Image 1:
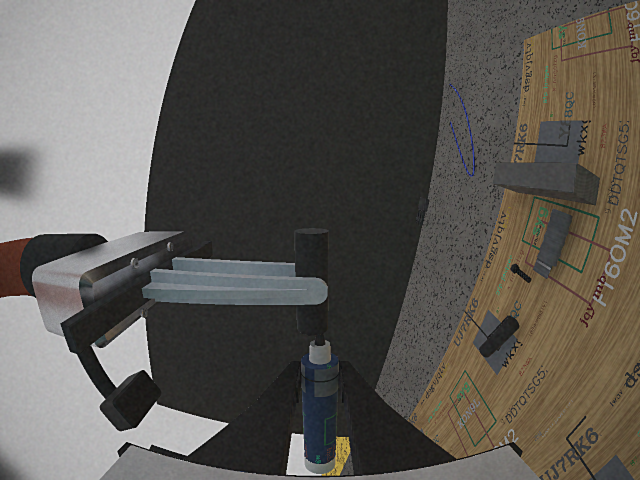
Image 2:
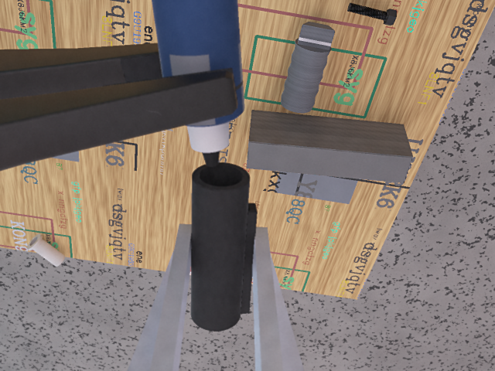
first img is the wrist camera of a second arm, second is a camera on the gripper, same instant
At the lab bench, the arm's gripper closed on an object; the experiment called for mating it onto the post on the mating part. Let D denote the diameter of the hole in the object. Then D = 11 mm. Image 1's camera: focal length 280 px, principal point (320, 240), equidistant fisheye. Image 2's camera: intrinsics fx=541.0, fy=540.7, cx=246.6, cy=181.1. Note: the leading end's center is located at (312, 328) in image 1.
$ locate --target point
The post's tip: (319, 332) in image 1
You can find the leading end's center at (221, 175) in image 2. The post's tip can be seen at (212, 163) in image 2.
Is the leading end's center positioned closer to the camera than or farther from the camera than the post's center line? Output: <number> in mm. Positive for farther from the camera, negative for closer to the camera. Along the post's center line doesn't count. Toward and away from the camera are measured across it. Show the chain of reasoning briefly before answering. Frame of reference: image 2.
Image 2: leading end at (221, 175), post at (212, 163)
Image 1: leading end at (312, 328), post at (319, 332)
Let g be the gap along the axis, d the offset away from image 2's camera, and s the offset to the right in image 2
s ≈ 1.9 mm
In image 2 it looks 3.1 mm out along the axis: 0.88 g - 0.47 d = 3.1
In image 1 it looks -3.5 mm across the axis (right is positive): 1.0 d + 0.09 s = -3.5
Solving: g = 1.6 mm, d = -3.7 mm
Final answer: -3.7
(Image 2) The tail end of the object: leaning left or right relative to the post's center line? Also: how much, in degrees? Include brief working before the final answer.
Leading end at (221, 175)
30 mm back along its center line: (217, 269)
If it were straight, that would be at (230, 269)
The difference has a component of 12.6 px left
At about 3.6 px/mm, that's 12.6 / 3.6 = 3.5 mm
Its tail end leans asin(3.5 / 30) = 7° that way, so its leading end points right
Final answer: 7 degrees left
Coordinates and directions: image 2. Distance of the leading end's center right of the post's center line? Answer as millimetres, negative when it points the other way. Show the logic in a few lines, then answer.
Leading end at (221, 175), post at (212, 163)
Gap along the axis ≈ 1.5 mm
Pushed straight on, it lands at (220, 170)
Its miss has a component of 7.7 px right
Scale that way ≈ 3.98 px/mm
Offset = 7.7 / 3.98 = 1.9 mm
Final answer: 1.9
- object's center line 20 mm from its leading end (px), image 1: (312, 289)
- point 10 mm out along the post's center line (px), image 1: (319, 313)
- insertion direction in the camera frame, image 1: [0.00, 1.00, 0.08]
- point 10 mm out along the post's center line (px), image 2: (215, 197)
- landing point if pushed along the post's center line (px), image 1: (312, 330)
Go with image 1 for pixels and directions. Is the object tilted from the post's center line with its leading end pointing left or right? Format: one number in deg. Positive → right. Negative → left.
0
